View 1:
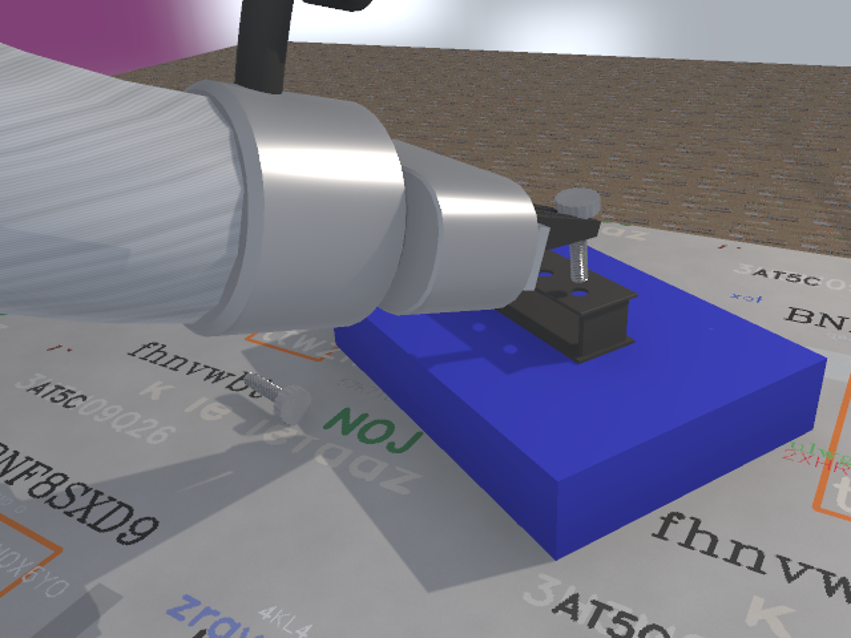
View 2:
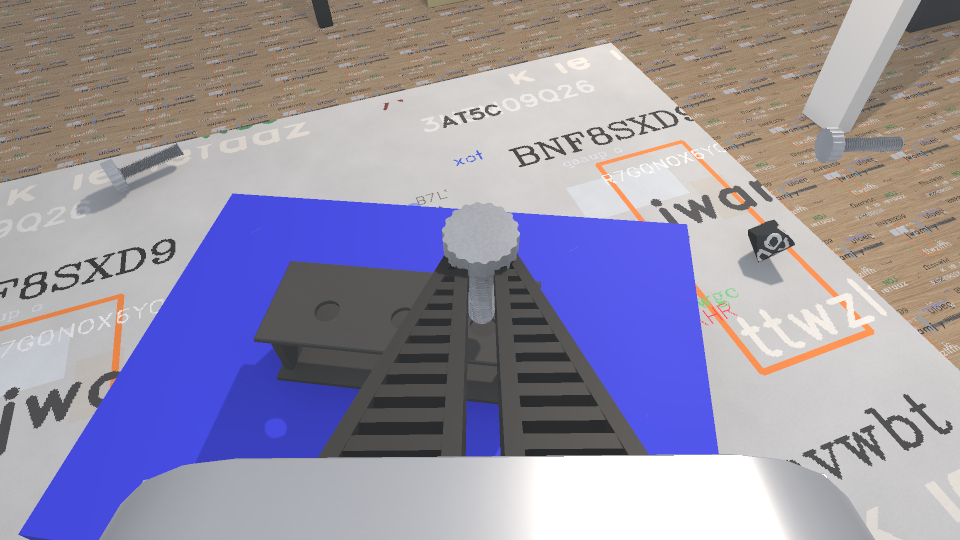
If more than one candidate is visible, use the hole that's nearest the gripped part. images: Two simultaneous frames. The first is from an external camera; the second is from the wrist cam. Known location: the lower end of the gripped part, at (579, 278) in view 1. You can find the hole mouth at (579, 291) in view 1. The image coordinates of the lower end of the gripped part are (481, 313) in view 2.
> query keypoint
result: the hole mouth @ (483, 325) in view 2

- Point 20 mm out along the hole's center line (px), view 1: (580, 251)
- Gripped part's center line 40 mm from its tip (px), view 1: (577, 198)
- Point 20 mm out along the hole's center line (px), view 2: (480, 285)
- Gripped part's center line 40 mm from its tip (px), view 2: (480, 233)
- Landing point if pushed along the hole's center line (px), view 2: (482, 325)
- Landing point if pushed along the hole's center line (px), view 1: (578, 291)
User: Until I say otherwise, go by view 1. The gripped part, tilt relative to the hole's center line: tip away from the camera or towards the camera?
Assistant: Away
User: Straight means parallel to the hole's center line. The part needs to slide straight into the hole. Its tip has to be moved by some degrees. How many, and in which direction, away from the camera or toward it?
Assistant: 6.3 degrees, toward the camera.
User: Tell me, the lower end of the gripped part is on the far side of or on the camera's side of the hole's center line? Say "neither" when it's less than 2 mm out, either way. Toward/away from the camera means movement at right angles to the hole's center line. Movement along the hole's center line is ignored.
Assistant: neither
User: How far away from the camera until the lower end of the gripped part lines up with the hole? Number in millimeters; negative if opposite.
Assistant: 0
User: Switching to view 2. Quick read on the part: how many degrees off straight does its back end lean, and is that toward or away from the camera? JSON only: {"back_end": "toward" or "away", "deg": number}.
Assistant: {"back_end": "toward", "deg": 6.8}
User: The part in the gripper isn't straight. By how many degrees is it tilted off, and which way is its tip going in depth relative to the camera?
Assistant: 6.8°, tip away from the camera
